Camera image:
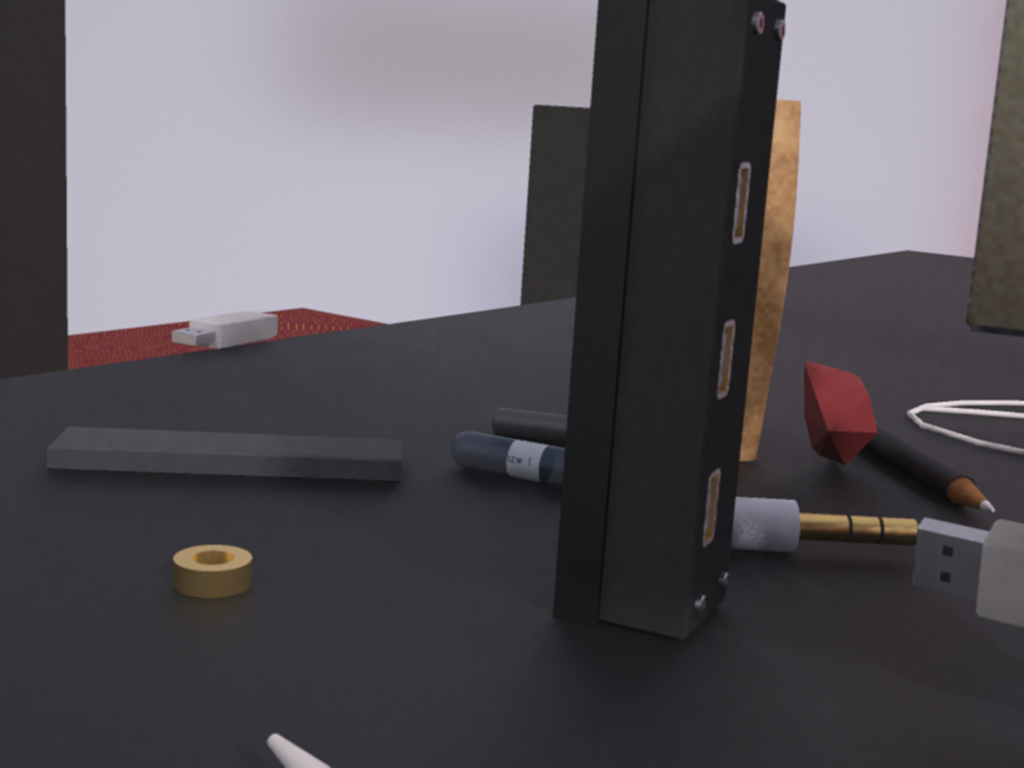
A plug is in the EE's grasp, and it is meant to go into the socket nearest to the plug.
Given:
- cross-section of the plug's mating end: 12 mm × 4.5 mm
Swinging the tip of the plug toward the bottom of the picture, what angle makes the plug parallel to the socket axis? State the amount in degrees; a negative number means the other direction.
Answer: 2
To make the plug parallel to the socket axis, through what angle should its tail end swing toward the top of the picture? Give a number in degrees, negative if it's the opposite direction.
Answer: 2
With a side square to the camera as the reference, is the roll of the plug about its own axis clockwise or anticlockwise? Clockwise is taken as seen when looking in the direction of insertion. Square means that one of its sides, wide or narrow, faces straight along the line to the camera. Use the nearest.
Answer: anticlockwise
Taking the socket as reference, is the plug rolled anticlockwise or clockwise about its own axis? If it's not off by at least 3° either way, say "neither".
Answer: anticlockwise
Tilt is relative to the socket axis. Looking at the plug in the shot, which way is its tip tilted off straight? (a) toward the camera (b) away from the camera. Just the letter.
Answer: b
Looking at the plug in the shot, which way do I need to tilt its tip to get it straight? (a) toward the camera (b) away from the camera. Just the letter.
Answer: a
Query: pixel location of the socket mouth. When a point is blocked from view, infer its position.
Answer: (711,507)
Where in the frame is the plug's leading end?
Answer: (918,551)
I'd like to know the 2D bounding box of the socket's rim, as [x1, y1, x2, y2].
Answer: [704, 473, 718, 542]
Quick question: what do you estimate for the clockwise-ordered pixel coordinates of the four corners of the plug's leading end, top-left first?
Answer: (924,516), (919,574), (912,585), (916,527)
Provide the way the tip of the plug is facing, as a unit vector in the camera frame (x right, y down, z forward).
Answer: [-0.84, -0.17, 0.51]
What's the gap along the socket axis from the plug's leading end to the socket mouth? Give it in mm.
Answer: 39 mm
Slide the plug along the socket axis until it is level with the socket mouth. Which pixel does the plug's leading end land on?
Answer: (711,511)
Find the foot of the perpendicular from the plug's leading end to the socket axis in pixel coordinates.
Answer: (918,547)
